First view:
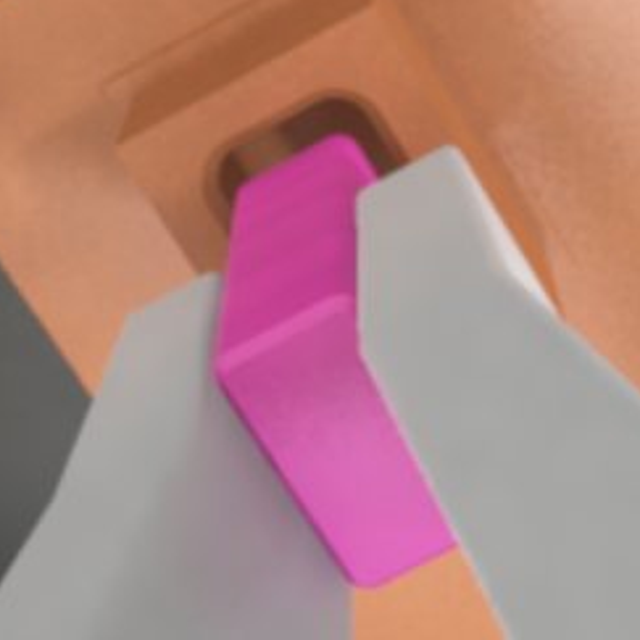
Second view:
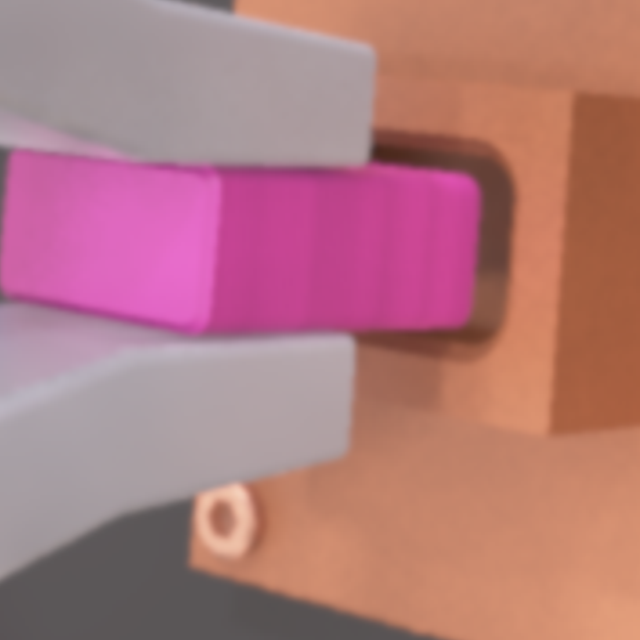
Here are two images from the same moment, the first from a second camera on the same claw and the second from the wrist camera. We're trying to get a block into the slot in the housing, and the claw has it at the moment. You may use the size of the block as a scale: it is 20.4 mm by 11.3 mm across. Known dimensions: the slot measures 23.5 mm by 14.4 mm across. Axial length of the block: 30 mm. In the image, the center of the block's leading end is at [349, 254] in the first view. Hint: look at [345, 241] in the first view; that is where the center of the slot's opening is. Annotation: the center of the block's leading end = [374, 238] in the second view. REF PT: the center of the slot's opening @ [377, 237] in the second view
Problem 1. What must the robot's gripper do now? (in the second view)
It's lined up and straight, so push it straight in.
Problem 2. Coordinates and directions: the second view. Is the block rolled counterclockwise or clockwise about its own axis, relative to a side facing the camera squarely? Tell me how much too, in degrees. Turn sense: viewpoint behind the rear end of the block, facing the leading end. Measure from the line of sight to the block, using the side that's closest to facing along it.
6° clockwise
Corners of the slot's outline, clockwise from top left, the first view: [201, 169], [349, 89], [485, 311], [341, 386]
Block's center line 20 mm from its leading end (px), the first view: [352, 374]
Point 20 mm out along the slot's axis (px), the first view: [345, 359]
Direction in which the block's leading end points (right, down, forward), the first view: [-0.02, -0.24, 0.97]
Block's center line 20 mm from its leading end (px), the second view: [198, 235]
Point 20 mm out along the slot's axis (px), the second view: [203, 237]
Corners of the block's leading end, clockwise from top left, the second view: [287, 163], [478, 186], [467, 318], [276, 286]
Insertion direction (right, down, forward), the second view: [0.68, 0.10, 0.73]
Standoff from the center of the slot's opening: 1.3 mm
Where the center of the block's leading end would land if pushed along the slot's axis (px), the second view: [384, 238]
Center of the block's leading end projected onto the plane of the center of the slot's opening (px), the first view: [349, 248]
